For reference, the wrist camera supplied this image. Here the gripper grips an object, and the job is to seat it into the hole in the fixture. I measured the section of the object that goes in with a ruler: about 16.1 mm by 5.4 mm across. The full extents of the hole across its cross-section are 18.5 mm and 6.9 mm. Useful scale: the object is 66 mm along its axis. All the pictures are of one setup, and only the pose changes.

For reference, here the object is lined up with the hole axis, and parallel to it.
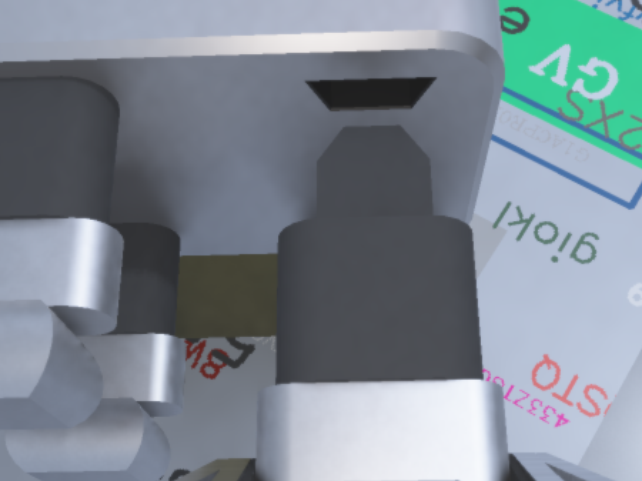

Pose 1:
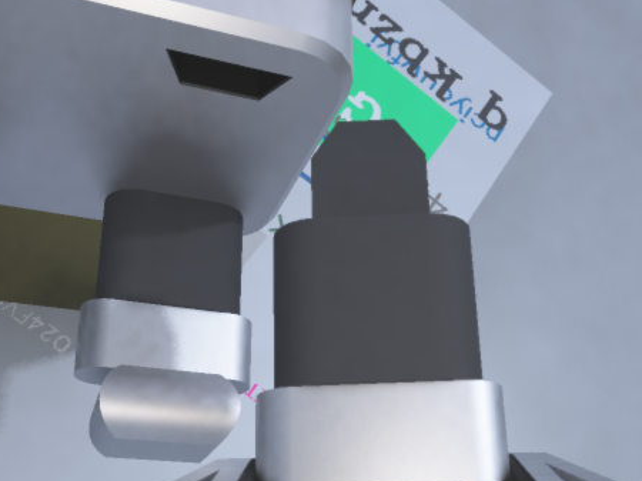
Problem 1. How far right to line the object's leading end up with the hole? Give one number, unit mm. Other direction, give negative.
-21.1

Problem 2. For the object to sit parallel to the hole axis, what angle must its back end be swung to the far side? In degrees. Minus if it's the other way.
-2

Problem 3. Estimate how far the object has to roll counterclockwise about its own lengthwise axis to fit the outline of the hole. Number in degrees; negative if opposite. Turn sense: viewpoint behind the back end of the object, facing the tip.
-22

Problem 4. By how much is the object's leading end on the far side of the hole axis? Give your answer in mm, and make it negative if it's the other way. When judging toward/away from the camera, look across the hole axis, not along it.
-4.5

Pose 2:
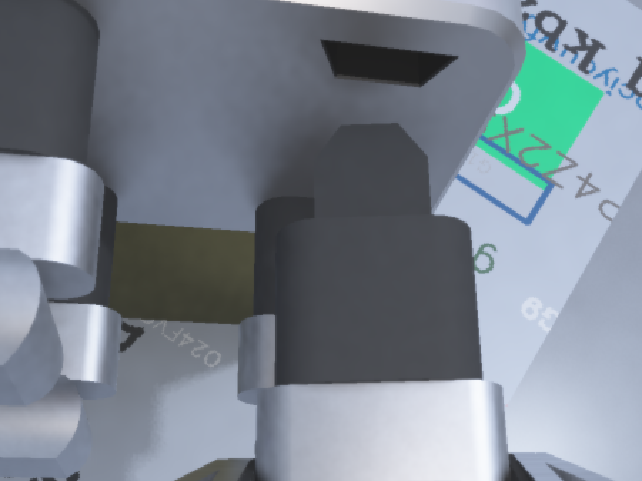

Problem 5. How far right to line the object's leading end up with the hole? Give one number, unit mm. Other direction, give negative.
2.5

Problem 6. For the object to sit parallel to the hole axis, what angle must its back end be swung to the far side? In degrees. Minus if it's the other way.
-1

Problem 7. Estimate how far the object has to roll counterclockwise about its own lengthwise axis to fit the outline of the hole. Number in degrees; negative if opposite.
-13

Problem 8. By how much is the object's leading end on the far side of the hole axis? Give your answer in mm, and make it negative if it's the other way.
8.4

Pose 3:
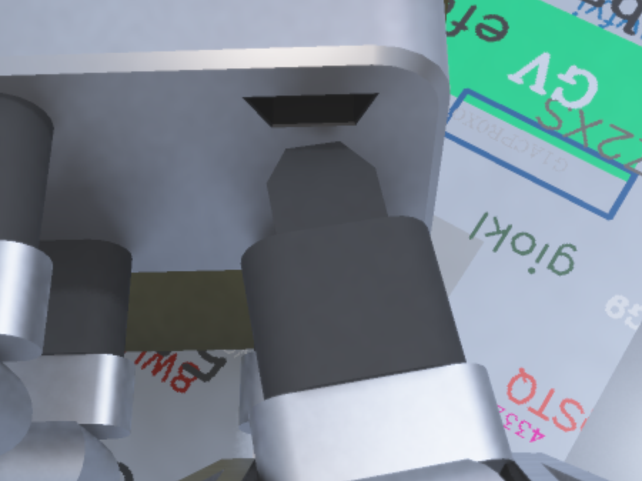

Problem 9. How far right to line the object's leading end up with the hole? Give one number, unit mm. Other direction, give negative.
-0.1

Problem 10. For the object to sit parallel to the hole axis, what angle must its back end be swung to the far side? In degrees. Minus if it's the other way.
5

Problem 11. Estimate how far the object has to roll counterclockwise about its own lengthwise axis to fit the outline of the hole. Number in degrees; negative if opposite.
4

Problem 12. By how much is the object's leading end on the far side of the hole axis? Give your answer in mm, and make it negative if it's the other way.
6.5

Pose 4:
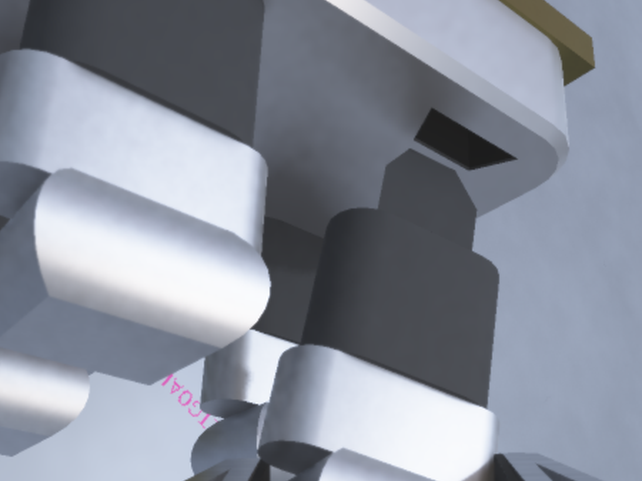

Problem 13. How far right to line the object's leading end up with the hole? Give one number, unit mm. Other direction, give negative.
4.8

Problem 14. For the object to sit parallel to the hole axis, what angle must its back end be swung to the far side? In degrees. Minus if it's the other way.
8

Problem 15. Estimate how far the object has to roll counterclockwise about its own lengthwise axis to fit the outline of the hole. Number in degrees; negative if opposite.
-13

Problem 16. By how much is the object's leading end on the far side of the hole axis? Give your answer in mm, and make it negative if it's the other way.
0.3

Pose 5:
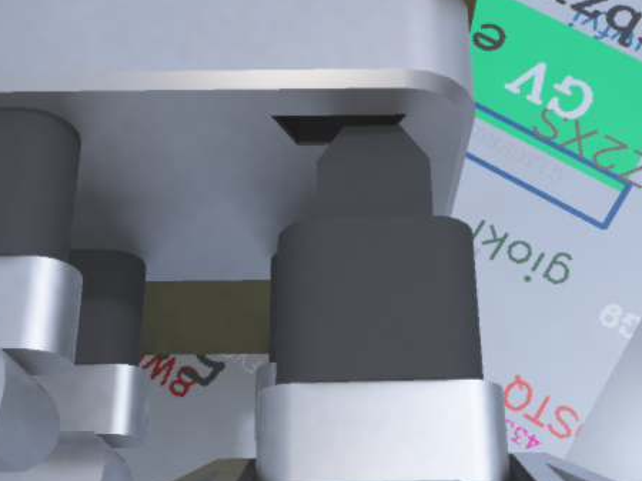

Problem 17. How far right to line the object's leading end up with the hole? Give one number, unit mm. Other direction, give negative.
-4.9

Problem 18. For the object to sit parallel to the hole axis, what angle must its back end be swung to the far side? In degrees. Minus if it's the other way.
0

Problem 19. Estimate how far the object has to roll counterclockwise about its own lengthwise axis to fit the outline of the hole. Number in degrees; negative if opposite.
-2

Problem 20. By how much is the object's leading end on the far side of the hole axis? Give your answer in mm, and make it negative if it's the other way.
0.2
